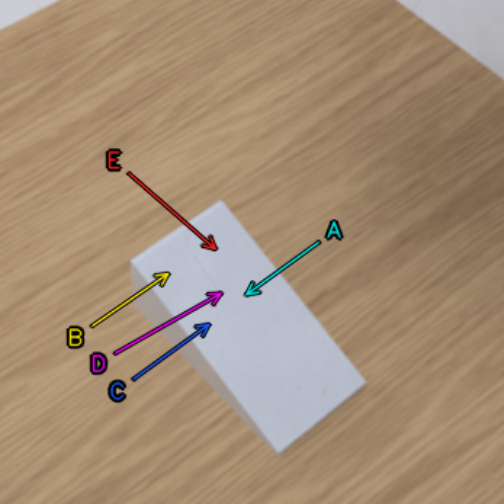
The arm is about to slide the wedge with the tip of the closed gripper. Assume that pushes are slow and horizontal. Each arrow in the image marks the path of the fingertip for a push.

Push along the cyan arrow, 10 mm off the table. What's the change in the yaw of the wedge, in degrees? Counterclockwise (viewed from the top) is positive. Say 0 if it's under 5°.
0
